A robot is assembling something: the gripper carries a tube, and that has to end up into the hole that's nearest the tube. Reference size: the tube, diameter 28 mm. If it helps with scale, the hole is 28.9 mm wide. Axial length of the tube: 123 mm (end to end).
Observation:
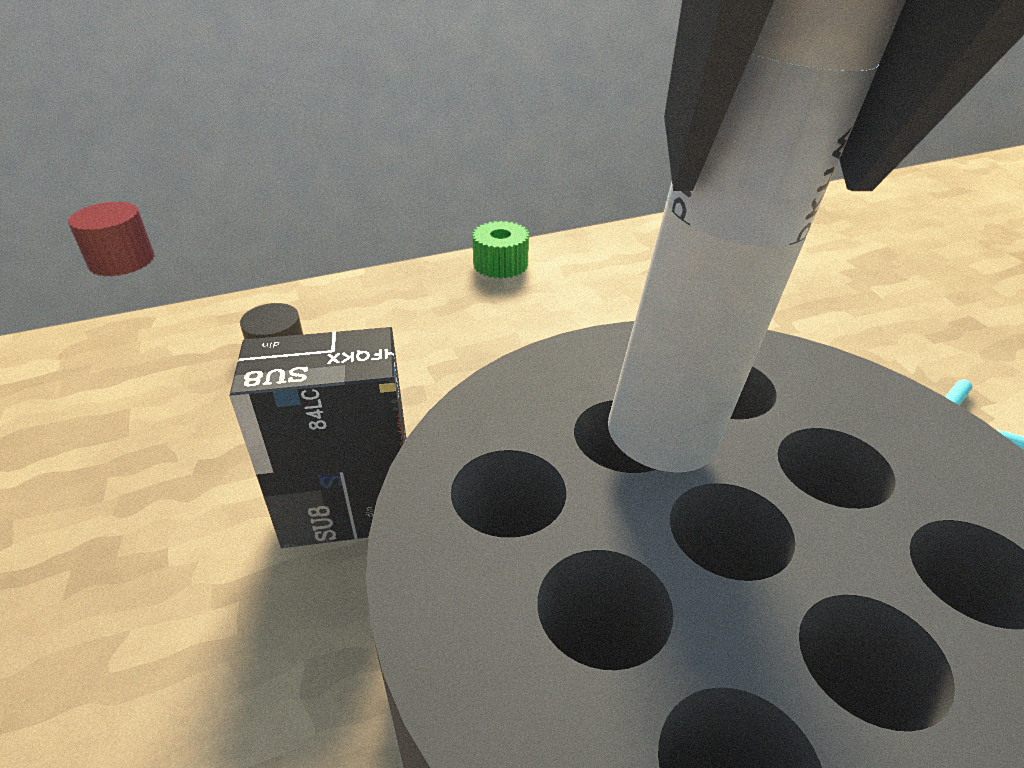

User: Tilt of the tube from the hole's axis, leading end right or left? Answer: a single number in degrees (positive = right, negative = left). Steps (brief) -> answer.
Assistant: Leading end at (661, 434)
50 mm back along its center line: (719, 263)
If it were straight, that would be at (695, 262)
The difference has a component of 24.3 px right
At about 4.9 px/mm, that's 24.3 / 4.9 = 5.0 mm
Its tail end leans asin(5.0 / 50) = 6° that way, so its leading end points left
Final answer: -6
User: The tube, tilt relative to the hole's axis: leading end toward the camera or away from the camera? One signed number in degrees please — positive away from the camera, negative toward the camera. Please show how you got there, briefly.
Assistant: If it were straight, the tube would be seen about 48° from end-on
It's seen about 50° from end-on
Its tail end leans 50 - 48 = 2° away from the camera, so its leading end points toward the camera
Final answer: -2
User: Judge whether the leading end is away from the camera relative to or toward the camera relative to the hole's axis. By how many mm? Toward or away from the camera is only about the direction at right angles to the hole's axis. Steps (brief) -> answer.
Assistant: Leading end at (661, 434), hole at (626, 434)
Gap along the axis ≈ 7.7 mm
Pushed straight in, it lands at (657, 456)
Its miss has a component of 15.8 px toward the camera
Scale that way ≈ 2.56 px/mm
Offset = 15.8 / 2.56 = 6.2 mm
Final answer: Toward, 6.2 mm
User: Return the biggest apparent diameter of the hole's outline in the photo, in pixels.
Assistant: 107 px
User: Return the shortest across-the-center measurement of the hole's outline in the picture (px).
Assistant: 71 px
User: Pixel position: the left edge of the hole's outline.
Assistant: (574, 424)
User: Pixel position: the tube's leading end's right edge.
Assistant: (710, 447)
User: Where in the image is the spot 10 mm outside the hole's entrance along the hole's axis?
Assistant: (631, 406)
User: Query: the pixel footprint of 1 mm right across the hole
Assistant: 3.7
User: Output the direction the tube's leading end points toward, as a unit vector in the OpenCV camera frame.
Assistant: [-0.11, 0.77, 0.63]
